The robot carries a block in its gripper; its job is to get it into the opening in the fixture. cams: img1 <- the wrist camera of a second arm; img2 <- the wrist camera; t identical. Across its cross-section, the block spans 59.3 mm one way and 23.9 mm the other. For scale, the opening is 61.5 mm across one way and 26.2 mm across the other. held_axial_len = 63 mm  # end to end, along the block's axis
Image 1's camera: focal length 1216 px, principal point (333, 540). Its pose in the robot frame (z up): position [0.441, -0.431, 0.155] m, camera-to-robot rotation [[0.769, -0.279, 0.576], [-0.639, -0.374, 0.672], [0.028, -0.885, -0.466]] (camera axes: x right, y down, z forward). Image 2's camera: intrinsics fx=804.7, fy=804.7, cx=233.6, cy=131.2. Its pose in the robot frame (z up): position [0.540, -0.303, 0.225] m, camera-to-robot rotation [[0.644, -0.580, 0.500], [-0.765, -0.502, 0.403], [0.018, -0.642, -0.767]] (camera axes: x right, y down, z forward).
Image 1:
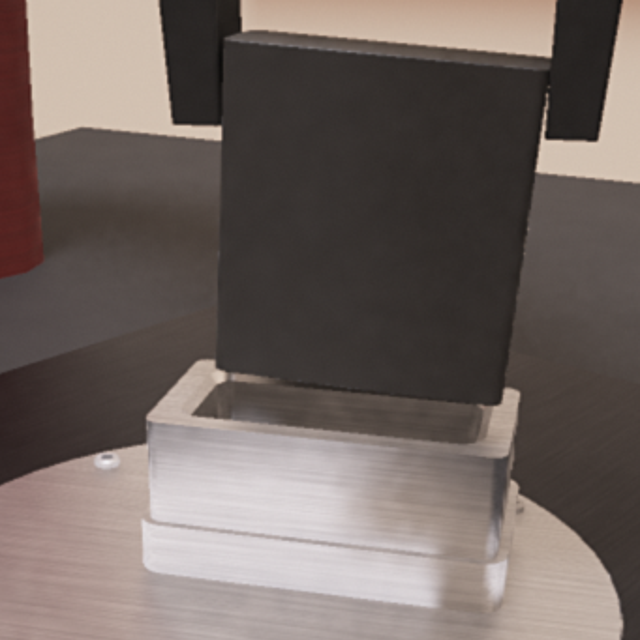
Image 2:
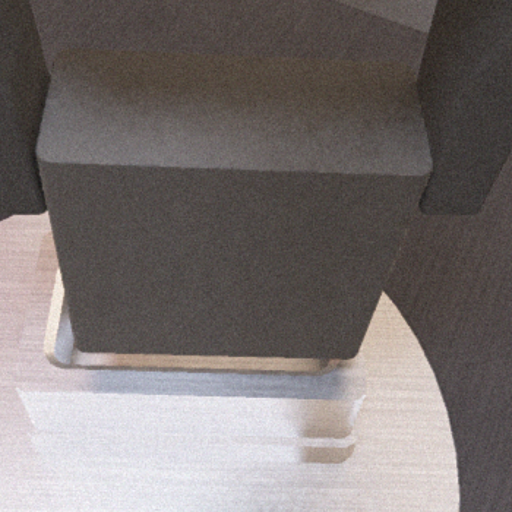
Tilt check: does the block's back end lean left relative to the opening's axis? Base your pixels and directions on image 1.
no
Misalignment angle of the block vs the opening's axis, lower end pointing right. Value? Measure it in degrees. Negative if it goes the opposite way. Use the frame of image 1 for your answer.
-2
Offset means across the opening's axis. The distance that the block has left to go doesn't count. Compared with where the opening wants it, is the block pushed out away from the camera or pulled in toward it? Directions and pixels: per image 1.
Pulled in
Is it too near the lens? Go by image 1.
Yes
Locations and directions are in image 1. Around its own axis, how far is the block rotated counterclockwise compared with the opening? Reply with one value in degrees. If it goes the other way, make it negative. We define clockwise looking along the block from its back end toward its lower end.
1
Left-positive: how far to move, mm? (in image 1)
4.9 mm
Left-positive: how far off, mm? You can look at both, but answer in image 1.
-4.9 mm
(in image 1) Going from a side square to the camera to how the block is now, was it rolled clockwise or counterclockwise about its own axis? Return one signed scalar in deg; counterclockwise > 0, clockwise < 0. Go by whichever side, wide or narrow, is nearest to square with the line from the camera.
-7
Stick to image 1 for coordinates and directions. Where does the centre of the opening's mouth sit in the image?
(339, 404)
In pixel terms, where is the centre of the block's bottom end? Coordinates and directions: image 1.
(363, 370)
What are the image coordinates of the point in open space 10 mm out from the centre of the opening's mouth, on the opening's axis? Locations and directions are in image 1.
(341, 360)
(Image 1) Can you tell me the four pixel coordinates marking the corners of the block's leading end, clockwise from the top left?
(240, 335), (507, 369), (501, 408), (212, 370)
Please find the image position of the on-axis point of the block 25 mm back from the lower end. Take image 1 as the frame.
(374, 252)
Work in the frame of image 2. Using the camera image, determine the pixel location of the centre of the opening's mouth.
(194, 309)
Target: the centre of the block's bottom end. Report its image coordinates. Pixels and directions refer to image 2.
(218, 304)
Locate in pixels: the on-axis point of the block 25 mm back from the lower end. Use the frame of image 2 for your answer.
(224, 241)
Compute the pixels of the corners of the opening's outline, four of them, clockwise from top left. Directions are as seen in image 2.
(68, 255), (326, 263), (332, 367), (49, 359)
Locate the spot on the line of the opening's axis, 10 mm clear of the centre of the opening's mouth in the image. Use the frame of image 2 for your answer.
(193, 287)
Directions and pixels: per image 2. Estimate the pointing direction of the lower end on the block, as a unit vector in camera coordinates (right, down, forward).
[-0.06, 0.65, 0.76]
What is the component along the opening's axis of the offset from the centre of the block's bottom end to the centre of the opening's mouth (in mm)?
9.7
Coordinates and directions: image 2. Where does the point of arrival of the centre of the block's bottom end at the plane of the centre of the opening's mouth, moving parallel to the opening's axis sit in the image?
(218, 325)
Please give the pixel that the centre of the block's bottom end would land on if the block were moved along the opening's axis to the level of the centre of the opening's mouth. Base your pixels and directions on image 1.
(361, 413)
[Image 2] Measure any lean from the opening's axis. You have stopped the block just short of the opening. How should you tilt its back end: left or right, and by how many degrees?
Left, 2°
